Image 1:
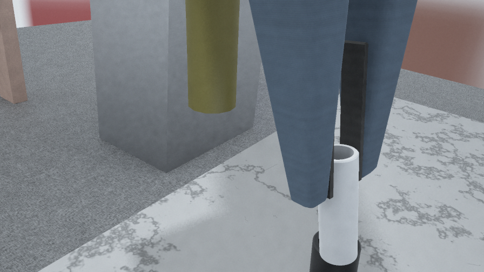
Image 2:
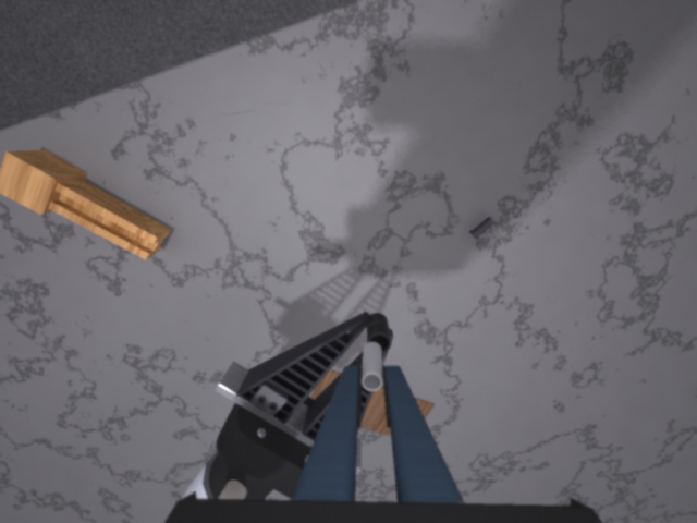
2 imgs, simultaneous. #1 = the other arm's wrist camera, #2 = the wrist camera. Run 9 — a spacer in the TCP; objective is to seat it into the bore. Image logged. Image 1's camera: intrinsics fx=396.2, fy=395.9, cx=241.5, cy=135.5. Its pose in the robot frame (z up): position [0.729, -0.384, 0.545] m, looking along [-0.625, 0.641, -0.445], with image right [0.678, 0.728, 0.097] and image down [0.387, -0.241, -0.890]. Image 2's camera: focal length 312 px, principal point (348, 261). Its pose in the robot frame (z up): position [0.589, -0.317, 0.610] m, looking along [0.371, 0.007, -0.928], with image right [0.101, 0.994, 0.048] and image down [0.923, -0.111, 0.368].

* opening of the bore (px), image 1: (336, 242)
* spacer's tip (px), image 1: (338, 252)
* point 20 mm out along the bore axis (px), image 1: (345, 178)
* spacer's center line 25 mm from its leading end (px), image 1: (337, 166)
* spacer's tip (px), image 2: (372, 350)
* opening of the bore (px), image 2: (379, 343)
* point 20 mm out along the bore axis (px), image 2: (382, 367)
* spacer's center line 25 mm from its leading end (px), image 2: (372, 377)
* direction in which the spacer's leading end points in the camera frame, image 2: [0.08, -0.21, 0.97]
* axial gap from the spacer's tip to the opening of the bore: 1 mm
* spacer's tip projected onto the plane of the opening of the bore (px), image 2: (372, 349)
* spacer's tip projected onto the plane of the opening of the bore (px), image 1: (337, 255)
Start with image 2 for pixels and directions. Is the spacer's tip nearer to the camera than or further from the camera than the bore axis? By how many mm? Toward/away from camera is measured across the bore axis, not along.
further, 3 mm
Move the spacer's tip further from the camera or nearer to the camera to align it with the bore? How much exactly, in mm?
nearer, 3 mm
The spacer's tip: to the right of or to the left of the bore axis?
left
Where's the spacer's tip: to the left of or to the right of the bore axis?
left
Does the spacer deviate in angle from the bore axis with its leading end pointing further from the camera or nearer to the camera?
further
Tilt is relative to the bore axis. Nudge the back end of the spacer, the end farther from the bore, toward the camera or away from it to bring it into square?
Away from it
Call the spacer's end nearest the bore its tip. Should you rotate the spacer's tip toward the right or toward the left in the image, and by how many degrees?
Toward the left, 2°
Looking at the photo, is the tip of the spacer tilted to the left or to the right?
To the right.
